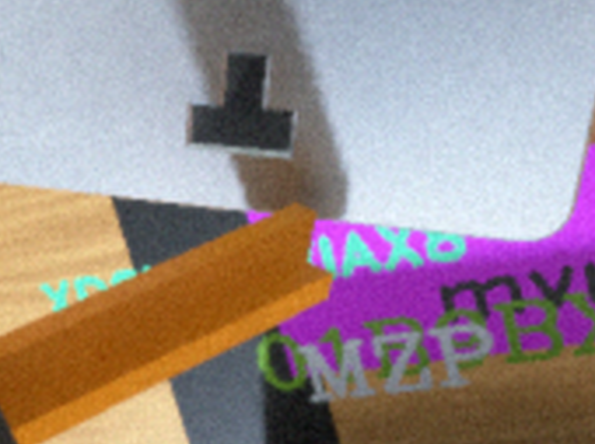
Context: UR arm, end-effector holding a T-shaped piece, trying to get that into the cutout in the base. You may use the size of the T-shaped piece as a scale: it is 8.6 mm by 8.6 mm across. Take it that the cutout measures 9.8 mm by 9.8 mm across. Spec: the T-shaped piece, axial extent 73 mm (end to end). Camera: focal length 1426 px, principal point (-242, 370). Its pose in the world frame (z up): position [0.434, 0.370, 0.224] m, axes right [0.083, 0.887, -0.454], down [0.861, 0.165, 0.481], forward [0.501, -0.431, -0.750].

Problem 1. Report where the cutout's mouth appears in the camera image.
(242, 103)

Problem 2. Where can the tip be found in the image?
(303, 243)

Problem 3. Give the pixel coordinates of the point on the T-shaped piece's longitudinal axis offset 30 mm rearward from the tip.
(92, 343)

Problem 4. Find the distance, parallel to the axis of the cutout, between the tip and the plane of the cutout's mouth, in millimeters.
3.0 mm

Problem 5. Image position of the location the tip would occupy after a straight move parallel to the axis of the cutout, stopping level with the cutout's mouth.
(307, 231)

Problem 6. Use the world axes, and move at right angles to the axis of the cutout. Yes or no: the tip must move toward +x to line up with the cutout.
No

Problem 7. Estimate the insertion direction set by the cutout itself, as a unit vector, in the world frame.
[0.00, 0.00, -1.00]

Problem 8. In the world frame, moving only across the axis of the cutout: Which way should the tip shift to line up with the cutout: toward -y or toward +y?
-y

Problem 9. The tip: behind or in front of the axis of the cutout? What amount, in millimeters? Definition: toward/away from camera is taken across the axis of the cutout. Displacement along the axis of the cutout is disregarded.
Behind, 10.2 mm

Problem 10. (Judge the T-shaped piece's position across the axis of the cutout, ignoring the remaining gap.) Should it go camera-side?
Yes.

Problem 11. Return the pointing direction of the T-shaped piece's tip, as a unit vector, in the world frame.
[0.00, 0.48, -0.88]

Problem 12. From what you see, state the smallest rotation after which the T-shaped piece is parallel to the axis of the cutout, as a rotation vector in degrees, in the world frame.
[-29, 0, 0]

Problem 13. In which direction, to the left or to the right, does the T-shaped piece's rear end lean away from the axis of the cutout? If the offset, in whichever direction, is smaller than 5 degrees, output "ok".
Left

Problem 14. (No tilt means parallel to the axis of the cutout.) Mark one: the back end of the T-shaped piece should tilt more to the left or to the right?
right

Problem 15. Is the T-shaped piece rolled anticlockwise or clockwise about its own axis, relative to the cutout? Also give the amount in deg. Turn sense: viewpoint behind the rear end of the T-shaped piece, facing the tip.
Clockwise, 4 degrees

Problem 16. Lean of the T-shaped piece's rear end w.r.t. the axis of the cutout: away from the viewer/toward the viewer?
Away
